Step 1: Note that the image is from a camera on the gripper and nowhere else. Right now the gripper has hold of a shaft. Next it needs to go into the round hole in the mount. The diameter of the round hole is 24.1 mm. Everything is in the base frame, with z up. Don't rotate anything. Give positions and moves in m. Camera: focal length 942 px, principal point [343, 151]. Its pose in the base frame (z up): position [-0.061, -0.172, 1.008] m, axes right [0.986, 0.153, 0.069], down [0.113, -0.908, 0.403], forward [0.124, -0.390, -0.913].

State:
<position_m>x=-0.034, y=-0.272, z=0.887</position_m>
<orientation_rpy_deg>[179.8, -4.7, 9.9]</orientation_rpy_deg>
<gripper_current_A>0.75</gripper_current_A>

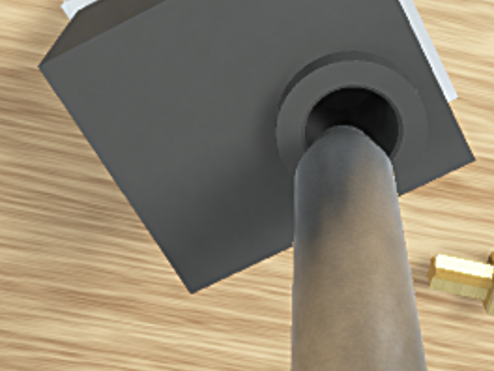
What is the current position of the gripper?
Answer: x=-0.034, y=-0.272, z=0.887
